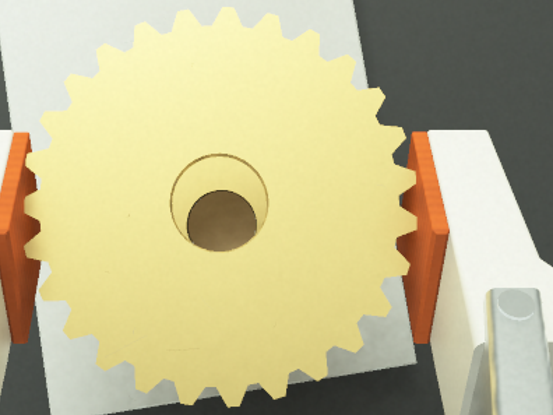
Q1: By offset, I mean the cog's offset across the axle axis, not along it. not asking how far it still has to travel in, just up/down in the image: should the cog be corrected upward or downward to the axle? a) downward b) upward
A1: a
